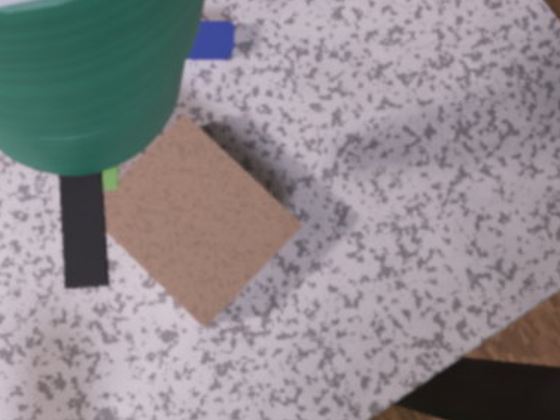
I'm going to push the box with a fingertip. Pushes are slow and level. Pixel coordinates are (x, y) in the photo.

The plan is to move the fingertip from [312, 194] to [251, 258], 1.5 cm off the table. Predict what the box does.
It slides, and turns clockwise by about 30° (seen from above).
